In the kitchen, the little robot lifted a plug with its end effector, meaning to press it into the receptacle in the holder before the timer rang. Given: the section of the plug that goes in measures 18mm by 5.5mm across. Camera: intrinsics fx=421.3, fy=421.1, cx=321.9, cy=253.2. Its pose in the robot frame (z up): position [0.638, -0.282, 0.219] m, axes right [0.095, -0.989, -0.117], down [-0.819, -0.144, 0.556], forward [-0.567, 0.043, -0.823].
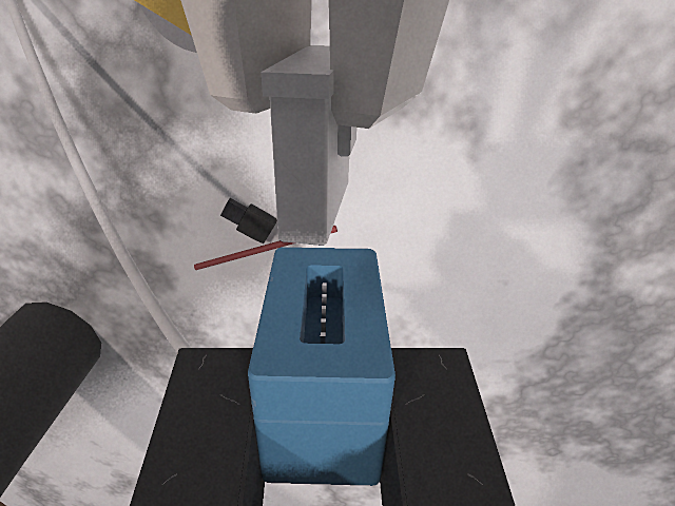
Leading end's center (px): (317, 208)
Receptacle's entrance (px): (323, 299)
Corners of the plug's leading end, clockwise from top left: (311, 179), (348, 182), (326, 247), (277, 242)
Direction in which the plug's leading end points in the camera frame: [0.00, 0.84, 0.54]
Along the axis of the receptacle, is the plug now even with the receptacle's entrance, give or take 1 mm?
No
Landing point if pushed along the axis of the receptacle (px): (318, 310)
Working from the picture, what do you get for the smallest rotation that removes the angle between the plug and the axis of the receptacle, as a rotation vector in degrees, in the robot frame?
[0, 0, 0]
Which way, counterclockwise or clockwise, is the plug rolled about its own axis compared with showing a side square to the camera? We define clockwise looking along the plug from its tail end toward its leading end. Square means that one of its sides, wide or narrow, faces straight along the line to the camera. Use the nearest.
Clockwise
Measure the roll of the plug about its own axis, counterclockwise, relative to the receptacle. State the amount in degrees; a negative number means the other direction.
-9
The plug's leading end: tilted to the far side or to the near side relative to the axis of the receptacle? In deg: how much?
0°
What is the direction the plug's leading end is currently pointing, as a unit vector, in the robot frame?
[-1.00, -0.09, 0.03]
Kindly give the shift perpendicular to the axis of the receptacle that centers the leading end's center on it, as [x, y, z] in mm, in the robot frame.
[0.0, -0.6, -2.5]
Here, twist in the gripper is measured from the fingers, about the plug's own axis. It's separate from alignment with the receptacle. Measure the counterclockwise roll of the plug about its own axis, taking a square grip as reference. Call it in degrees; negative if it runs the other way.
17
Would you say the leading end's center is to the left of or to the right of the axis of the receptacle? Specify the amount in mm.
Left, 0.9 mm
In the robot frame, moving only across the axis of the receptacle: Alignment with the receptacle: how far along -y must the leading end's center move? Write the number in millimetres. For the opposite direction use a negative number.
0.6
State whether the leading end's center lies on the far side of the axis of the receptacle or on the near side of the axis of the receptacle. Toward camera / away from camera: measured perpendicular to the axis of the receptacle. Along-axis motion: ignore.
Near side
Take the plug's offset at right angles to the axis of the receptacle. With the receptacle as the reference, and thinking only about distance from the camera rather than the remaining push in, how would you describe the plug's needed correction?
Further from the camera
